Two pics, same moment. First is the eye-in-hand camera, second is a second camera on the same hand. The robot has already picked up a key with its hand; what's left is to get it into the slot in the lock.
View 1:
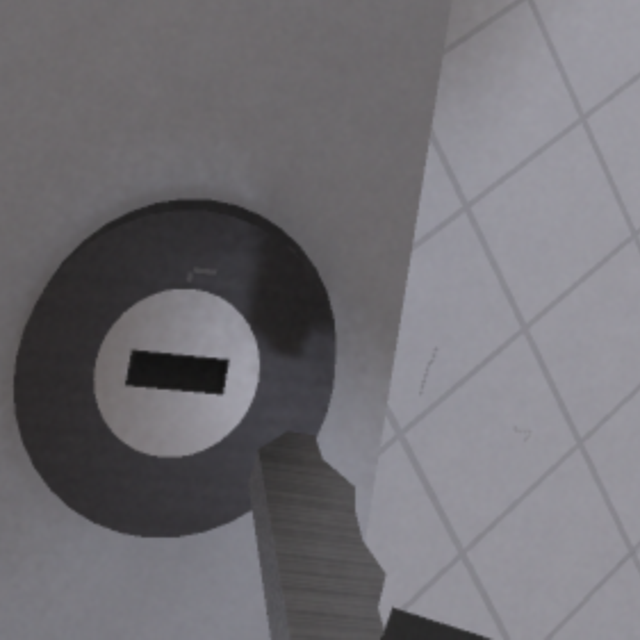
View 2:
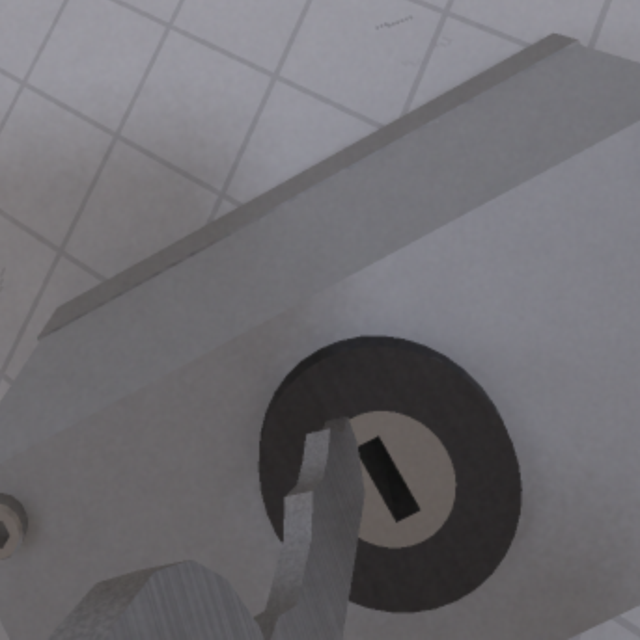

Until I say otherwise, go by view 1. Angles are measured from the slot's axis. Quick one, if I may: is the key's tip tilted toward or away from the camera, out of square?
Away
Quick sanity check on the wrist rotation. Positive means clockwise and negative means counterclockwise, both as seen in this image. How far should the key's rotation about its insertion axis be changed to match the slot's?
-8°
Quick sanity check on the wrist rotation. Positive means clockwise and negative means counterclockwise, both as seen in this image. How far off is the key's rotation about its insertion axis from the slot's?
8°
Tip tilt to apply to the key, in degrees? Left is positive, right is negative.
-9°
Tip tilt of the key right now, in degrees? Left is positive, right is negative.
+9°
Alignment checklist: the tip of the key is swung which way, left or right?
left
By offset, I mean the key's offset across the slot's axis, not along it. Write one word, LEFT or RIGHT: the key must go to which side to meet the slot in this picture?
LEFT
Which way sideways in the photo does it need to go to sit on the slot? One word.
left
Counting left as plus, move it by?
10 mm
